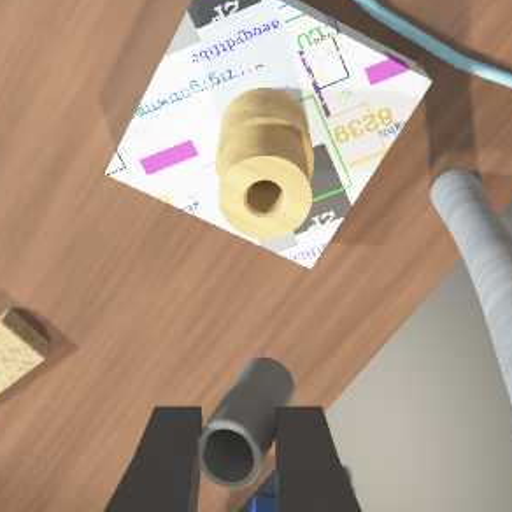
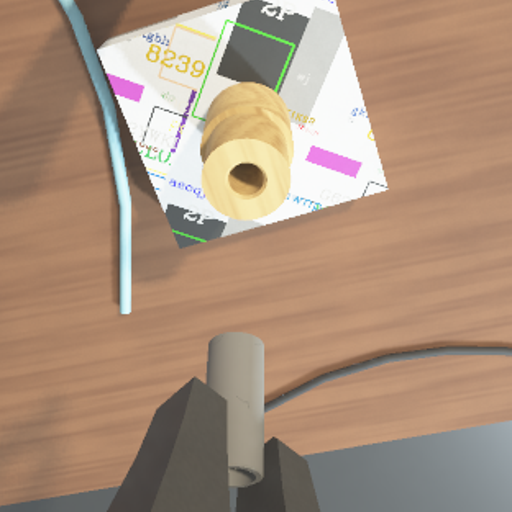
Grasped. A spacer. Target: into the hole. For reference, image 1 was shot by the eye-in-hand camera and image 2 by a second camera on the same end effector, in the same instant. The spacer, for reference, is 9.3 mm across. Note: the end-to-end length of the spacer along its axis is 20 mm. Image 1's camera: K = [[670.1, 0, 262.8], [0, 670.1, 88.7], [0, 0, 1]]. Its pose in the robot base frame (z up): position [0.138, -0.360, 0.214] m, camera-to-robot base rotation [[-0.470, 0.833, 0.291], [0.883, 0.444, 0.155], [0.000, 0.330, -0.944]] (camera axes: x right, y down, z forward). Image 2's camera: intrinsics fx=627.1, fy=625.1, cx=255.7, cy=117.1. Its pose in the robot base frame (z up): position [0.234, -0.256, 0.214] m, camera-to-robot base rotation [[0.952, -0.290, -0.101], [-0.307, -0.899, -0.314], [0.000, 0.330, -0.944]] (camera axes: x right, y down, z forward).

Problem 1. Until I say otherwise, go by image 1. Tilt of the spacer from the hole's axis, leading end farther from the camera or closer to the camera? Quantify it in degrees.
17 degrees farther

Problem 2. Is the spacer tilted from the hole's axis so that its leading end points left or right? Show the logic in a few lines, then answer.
Leading end at [266, 385]
20 mm back along its center line: [227, 455]
If it were straight, that would be at [266, 498]
The difference has a component of 38.7 px left
At about 7.54 px/mm, that's 38.7 / 7.54 = 5.1 mm
Its tail end leans asin(5.1 / 20) = 15° that way, so its leading end points right
Answer: right

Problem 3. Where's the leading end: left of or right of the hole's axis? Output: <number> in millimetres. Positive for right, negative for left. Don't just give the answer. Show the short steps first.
Leading end at [266, 385], hole at [265, 198]
Gap along the axis ≈ 64.1 mm
Pushed straight in, it lands at [265, 195]
Its miss has a component of 0.2 px right
Scale that way ≈ 3.97 px/mm
Offset = 0.2 / 3.97 = 0.1 mm
Answer: 0.1

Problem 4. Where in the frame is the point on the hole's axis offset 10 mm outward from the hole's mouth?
[265, 218]

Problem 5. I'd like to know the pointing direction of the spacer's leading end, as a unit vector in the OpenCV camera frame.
[0.26, -0.03, 0.97]

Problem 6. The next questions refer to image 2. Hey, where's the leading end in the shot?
[236, 346]

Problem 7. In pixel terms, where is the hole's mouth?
[246, 180]

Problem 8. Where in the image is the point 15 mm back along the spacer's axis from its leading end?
[232, 440]

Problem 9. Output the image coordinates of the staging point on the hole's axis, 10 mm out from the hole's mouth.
[245, 197]

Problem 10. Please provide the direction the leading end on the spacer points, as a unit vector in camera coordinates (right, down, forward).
[0.01, -0.67, 0.74]

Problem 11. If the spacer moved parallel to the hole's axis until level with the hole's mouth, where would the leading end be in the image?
[243, 182]

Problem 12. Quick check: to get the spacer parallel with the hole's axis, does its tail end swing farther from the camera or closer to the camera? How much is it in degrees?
23 degrees closer

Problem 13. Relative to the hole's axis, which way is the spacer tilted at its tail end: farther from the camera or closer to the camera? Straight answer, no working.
farther
